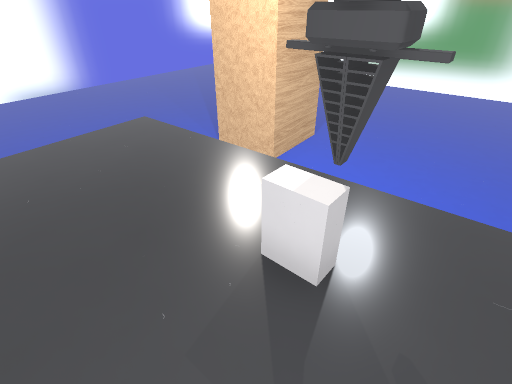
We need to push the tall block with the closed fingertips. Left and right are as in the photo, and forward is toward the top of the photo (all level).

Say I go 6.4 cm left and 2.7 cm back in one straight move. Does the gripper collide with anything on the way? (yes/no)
yes
